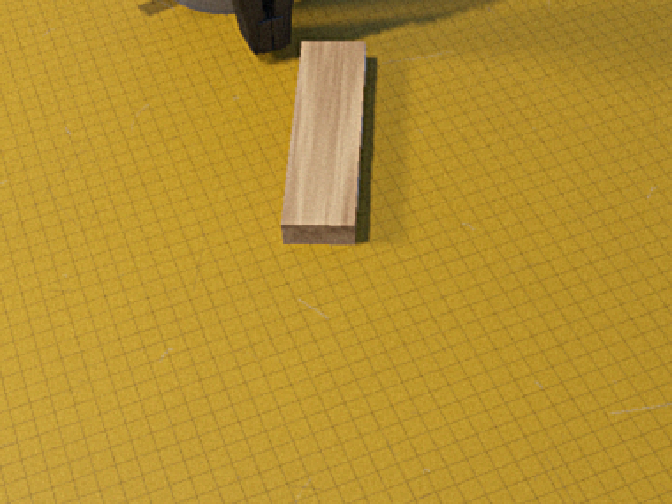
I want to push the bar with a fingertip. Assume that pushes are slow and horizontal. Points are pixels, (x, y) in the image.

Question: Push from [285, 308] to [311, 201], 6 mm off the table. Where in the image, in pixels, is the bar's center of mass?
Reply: [326, 136]

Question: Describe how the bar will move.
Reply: It slides along with almost no turn.
